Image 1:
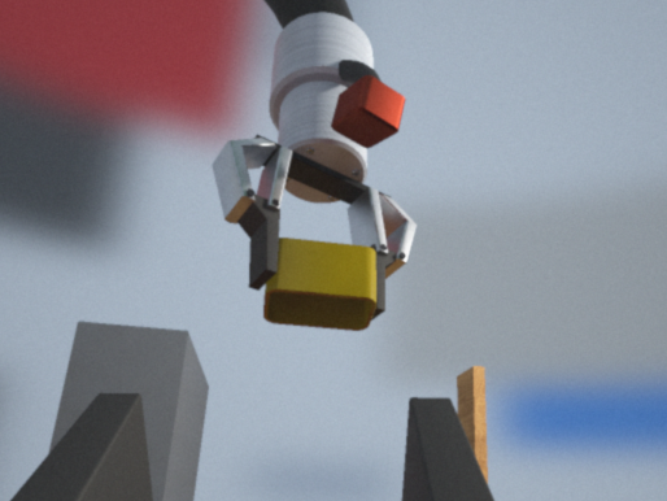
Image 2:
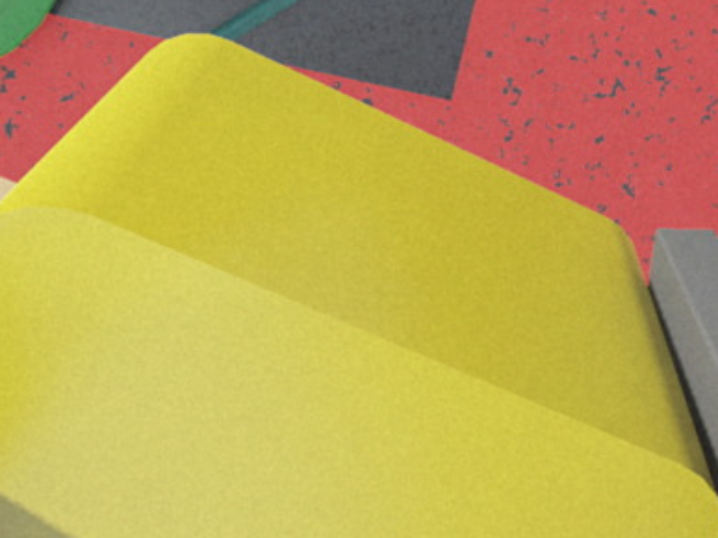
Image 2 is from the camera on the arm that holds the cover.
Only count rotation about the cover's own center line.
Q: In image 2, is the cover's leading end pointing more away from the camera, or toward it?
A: away

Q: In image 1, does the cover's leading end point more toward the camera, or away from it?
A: toward

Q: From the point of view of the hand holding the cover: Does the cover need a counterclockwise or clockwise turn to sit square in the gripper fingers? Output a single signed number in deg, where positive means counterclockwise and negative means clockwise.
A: +25

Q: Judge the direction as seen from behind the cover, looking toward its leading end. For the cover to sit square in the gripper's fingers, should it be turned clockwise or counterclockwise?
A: counterclockwise
